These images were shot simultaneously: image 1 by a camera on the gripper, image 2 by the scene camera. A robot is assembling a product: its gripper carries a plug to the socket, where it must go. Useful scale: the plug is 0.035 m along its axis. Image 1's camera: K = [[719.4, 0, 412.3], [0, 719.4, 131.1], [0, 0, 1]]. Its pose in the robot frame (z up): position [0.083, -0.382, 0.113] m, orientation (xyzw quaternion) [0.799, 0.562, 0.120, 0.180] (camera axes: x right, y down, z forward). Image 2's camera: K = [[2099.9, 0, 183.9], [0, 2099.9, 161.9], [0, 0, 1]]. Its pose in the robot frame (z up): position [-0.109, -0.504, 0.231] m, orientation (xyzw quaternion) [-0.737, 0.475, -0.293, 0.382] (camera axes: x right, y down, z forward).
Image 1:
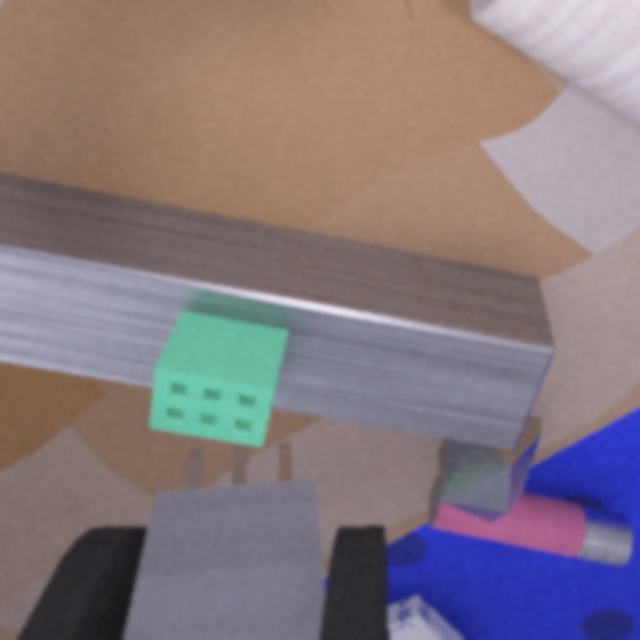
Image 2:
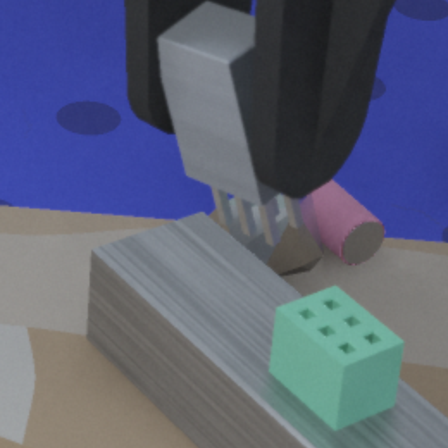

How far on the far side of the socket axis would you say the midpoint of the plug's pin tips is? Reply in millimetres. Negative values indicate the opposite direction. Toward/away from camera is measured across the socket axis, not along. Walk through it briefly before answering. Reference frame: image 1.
Image 1: tip at [240, 469], socket at [210, 409]
Image 2: tip at [261, 223], socket at [339, 324]
Let g be the gap along the axis, d the offset away from image 1's camera, and s the offset to the right in image 1
s ≈ 6.2 mm
In image 1 it looks 5.5 mm out along the axis: 0.74 g + 0.67 d - 0.02 s = 5.5
In image 2 it looks -13.8 mm across the axis (right is positive): 0.79 d - 0.61 s = -13.8
Solving: g = 19.1 mm, d = -12.7 mm
Final answer: -12.7
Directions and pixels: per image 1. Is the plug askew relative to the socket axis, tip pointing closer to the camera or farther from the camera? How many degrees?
Farther, 14°
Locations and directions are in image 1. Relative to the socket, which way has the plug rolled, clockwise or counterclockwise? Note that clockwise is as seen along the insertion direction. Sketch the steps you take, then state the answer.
Across its tip, its midline runs from [189, 473] to [290, 465]
Matched to the socket, that would run from [190, 467] to [290, 472]
So it's rolled about 8° counterclockwise
Final answer: Counterclockwise
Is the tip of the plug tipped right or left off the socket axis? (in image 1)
Left
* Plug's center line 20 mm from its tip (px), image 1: [231, 616]
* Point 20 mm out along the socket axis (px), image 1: [167, 533]
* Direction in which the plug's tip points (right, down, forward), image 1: [-0.19, -0.23, 0.96]
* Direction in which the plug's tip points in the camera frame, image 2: [0.21, 0.82, 0.54]
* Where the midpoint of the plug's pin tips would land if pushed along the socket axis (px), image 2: [250, 322]
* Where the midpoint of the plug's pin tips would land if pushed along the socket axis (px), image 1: [270, 357]
